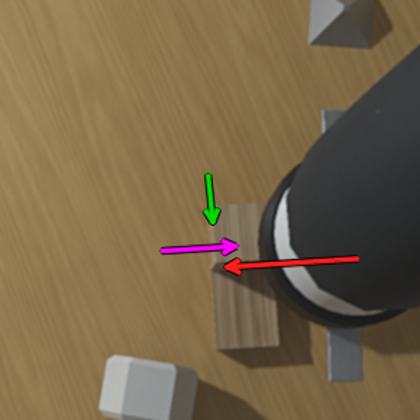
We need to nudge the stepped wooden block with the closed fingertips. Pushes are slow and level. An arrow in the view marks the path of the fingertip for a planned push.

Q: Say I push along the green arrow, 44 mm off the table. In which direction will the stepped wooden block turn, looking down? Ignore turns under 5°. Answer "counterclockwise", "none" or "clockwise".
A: counterclockwise
